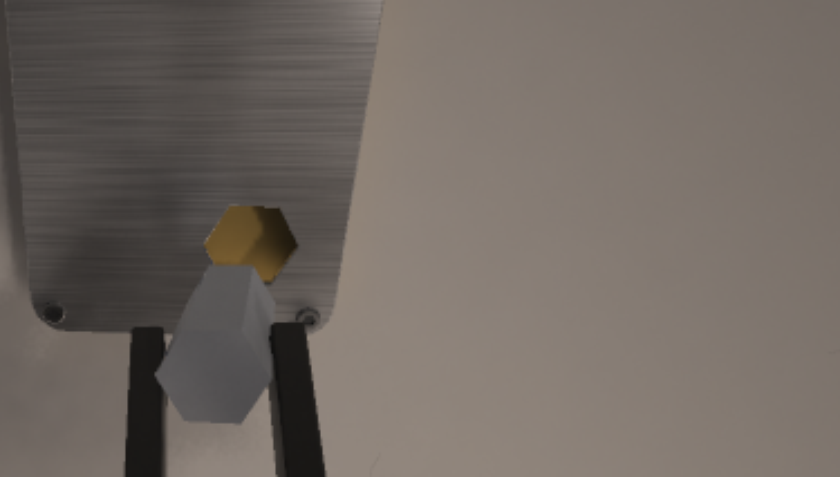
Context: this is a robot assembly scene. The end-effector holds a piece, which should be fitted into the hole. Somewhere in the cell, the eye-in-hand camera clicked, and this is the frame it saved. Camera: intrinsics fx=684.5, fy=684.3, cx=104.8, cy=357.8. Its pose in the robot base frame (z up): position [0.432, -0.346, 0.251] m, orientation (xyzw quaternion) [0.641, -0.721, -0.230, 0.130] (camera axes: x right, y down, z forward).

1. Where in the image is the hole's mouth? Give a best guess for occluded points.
[250, 246]

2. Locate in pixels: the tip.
[230, 302]

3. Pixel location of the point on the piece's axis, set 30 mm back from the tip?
[217, 357]

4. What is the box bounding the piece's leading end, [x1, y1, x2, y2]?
[190, 265, 272, 337]

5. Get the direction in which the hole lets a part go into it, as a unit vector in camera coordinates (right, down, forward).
[0.11, -0.50, 0.86]

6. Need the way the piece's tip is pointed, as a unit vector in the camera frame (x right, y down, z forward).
[0.24, -0.36, 0.90]

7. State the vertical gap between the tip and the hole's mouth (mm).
14.5 mm

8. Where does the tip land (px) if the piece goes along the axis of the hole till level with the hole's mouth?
[227, 273]

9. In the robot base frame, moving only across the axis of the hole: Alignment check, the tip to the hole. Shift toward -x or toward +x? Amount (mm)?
+x, 5.5 mm

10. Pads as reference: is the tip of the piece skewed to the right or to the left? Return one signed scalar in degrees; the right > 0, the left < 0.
7

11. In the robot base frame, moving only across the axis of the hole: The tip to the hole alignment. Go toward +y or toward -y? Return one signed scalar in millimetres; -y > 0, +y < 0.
5.1

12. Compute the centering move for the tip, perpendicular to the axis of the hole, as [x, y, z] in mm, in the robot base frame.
[5.5, -5.1, 0.0]

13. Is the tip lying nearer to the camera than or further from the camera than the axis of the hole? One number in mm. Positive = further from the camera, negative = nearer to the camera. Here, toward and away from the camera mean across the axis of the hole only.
5.0

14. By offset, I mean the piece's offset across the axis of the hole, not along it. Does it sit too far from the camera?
Yes.

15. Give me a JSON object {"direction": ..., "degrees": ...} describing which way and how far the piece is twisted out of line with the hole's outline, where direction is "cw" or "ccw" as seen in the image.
{"direction": "ccw", "degrees": 4}

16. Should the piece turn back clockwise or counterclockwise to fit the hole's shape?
clockwise

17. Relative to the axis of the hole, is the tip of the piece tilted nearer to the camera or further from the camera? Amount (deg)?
further, 10°

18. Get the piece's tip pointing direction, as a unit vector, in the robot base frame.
[-0.16, -0.11, -0.98]

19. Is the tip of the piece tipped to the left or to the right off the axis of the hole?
right

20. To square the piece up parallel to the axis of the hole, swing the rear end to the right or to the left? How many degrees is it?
right, 5°

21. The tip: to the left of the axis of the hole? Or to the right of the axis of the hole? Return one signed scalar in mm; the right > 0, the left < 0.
-5.6

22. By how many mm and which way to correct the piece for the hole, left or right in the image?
5.6 mm right
